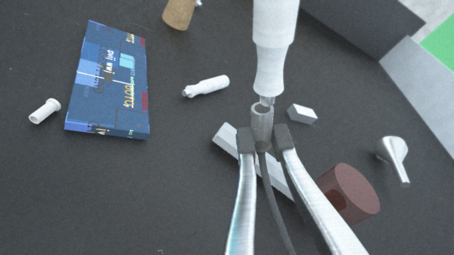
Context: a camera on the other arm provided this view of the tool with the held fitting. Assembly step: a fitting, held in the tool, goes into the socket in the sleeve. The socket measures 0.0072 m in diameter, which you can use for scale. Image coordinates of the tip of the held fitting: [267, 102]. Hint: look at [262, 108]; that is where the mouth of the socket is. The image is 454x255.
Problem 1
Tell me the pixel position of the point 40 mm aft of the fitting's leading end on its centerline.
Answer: [275, 7]

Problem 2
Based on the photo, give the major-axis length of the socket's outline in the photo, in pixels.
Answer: 16 px

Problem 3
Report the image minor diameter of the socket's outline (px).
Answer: 10 px

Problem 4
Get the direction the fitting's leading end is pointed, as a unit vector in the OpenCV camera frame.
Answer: [0.05, 0.69, 0.73]

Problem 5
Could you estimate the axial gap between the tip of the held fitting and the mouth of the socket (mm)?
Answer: 3.3 mm

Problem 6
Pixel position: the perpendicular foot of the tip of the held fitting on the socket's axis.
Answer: [262, 102]

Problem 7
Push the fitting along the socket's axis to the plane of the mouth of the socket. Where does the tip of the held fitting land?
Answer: [266, 108]

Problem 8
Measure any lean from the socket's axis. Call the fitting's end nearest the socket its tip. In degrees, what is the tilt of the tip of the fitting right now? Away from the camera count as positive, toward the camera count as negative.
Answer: +4°
